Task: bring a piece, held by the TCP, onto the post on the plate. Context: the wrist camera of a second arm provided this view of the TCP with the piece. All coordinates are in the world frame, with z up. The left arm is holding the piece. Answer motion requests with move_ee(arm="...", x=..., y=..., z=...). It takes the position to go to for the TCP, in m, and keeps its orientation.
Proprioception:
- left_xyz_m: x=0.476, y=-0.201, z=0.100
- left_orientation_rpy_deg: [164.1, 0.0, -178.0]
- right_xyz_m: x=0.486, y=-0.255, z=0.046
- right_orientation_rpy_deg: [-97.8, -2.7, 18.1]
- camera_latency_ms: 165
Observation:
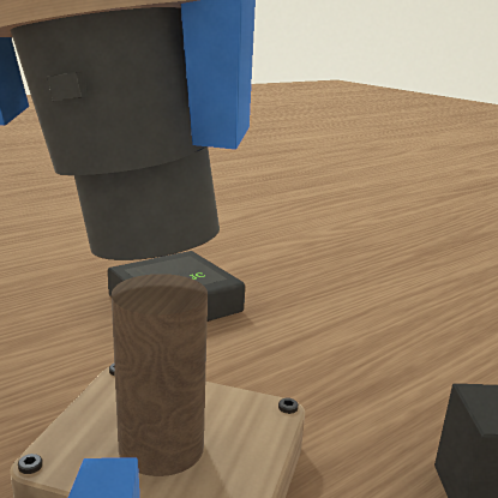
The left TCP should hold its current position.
move_ee(arm="left", x=0.476, y=-0.201, z=0.100)
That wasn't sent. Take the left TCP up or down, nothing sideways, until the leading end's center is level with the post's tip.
move_ee(arm="left", x=0.476, y=-0.201, z=0.087)
